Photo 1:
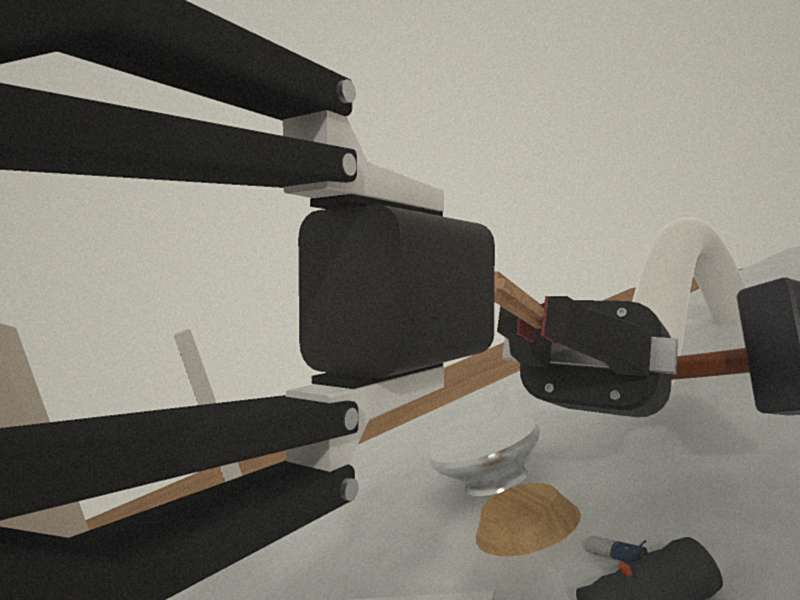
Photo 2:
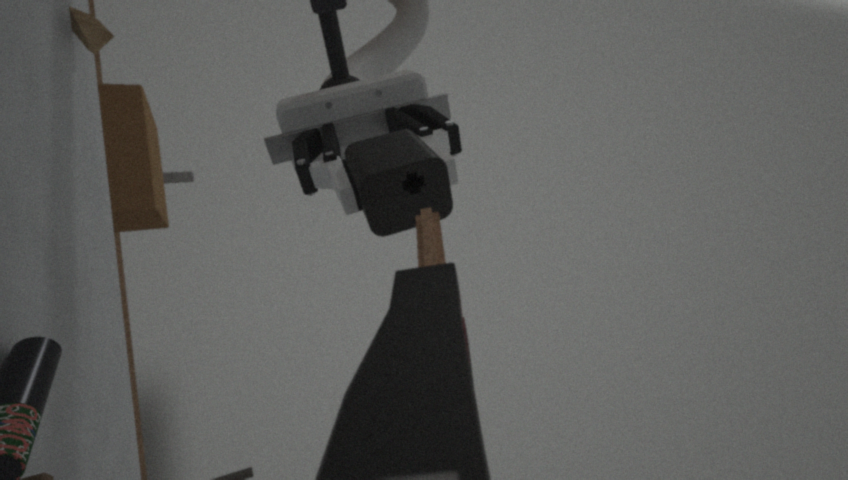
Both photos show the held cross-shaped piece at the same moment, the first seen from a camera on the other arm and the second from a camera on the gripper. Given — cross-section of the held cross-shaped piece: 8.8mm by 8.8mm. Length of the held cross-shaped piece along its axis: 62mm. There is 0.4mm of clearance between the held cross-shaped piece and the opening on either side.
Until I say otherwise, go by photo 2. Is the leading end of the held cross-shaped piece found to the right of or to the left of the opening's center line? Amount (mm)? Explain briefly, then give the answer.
Tip at x=427, y=217, opening at x=413, y=183
Gap along the axis ≈ 25.1 mm
Pushed straight in, it lands at x=411, y=193
Its miss has a component of 2.9 px left
Scale that way ≈ 2.28 px/mm
Offset = 2.9 / 2.28 = 1.3 mm
Answer: 1.3 mm left
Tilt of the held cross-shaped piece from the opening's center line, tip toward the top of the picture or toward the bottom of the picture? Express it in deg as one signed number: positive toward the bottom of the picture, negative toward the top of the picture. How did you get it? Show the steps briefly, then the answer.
Tip at x=427, y=217
20 mm back along its center line: x=430, y=247
If it were straight, that would be at x=444, y=241
The difference has a component of 5.4 px toward the bottom of the picture
At about 2.56 px/mm, that's 5.4 / 2.56 = 2.1 mm
Its tail end leans asin(2.1 / 20) = 6° that way, so its tip points toward the top of the picture
Answer: -6
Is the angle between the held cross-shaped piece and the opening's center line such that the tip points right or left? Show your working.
Tip at x=427, y=217
20 mm back along its center line: x=430, y=247
If it were straight, that would be at x=444, y=241
The difference has a component of 13.3 px left
At about 2.81 px/mm, that's 13.3 / 2.81 = 4.7 mm
Its tail end leans asin(4.7 / 20) = 14° that way, so its tip points right
Answer: Right
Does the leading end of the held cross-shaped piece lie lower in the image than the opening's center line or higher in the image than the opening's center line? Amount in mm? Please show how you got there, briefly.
Tip at x=427, y=217, opening at x=413, y=183
Gap along the axis ≈ 25.1 mm
Pushed straight in, it lands at x=411, y=193
Its miss has a component of 9.5 px toward the bottom of the picture
Scale that way ≈ 2.19 px/mm
Offset = 9.5 / 2.19 = 4.3 mm
Answer: 4.3 mm lower
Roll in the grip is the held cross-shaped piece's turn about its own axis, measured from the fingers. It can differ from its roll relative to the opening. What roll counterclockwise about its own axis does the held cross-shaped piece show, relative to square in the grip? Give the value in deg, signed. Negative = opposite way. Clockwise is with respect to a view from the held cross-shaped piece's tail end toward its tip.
0
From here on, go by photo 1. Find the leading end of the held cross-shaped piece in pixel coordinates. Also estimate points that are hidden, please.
x=491, y=283
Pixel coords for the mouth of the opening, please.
x=468, y=277
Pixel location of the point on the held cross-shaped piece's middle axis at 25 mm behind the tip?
x=514, y=299
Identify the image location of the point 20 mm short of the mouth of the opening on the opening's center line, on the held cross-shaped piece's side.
x=496, y=277
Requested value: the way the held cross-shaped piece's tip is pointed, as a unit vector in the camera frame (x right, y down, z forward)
[-0.48, -0.22, -0.85]
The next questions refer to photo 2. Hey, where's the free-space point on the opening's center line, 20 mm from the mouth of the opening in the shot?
x=427, y=201
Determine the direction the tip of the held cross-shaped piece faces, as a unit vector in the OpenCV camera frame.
[-0.05, -0.56, 0.83]
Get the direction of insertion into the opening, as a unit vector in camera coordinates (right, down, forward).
[-0.28, -0.45, 0.85]
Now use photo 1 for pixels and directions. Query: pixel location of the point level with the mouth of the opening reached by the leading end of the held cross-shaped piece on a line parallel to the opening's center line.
x=456, y=284
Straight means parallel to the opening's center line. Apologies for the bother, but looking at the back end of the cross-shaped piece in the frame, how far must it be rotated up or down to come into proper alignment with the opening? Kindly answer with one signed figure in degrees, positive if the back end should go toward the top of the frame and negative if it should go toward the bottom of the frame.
+15°
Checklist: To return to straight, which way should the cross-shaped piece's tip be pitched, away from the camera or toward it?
The tip should be pitched 4° away from the camera.
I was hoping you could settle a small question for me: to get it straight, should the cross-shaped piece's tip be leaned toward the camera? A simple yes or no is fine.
No
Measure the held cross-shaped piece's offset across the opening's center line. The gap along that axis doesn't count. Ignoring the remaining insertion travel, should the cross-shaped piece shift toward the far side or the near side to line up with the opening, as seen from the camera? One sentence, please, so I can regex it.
It should shift toward the near side.
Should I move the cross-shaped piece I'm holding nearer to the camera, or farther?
I should move it nearer.
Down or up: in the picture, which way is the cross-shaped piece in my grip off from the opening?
down
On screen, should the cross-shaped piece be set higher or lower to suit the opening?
higher
